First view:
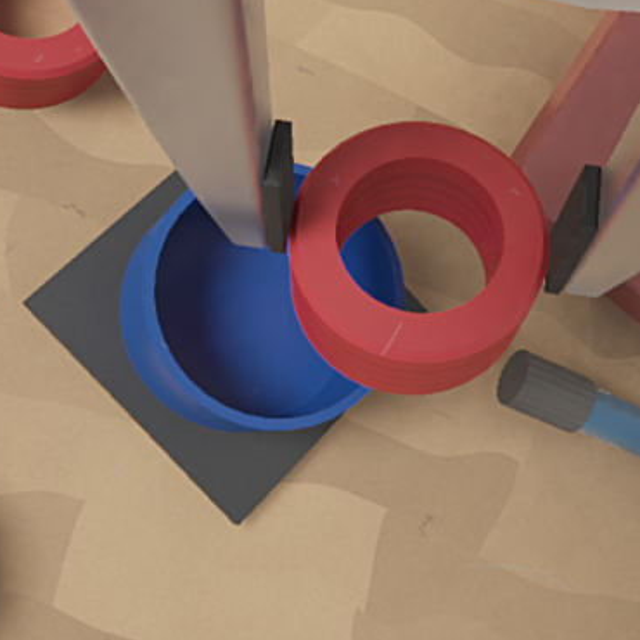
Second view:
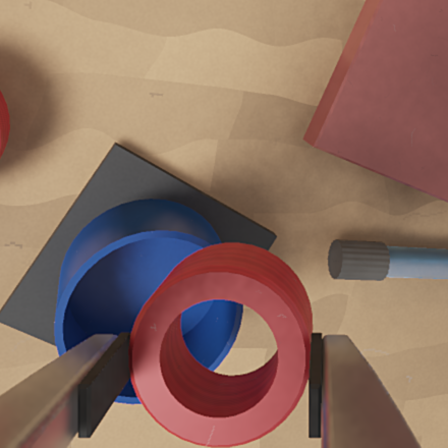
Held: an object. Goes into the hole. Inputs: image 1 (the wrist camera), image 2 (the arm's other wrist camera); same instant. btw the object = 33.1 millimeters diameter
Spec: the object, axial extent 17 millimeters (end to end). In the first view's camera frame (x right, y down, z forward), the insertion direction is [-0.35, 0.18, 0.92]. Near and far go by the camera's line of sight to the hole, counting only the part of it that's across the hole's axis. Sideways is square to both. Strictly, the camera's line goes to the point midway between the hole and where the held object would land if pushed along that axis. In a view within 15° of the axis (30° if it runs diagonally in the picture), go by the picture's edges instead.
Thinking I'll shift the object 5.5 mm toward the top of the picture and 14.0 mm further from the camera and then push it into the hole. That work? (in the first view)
No. That move goes the wrong way. Tilt the object's back end 18 degrees toward the bottom of the picture and 12 degrees further from the camera, pivoting on its leading end. Shift the object 5.5 mm toward the top of the picture and 14.0 mm nearer to the camera. Then push it straight in.
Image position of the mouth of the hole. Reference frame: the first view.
[279, 292]
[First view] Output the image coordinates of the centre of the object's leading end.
[409, 279]
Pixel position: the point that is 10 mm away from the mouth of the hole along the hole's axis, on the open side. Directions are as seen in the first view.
[300, 282]
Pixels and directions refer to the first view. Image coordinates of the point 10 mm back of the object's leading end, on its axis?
[415, 253]
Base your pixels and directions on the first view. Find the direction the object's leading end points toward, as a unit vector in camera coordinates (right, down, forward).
[-0.04, 0.38, 0.92]
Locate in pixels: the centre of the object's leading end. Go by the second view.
[232, 323]
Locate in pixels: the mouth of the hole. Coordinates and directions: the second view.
[153, 318]
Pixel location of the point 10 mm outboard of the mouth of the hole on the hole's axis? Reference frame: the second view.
[157, 342]
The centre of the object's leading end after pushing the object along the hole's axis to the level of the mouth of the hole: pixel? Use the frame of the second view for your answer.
[220, 294]
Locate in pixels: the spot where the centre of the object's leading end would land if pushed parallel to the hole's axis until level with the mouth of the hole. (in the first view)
[375, 292]
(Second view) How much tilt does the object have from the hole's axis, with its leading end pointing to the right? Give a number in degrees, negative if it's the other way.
17
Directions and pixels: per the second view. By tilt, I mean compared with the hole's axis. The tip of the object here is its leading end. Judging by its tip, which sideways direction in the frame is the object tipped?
Right
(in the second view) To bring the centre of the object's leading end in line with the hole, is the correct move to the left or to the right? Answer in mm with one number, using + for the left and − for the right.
15.1
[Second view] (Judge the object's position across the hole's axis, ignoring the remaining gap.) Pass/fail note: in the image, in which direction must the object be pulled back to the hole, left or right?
Left
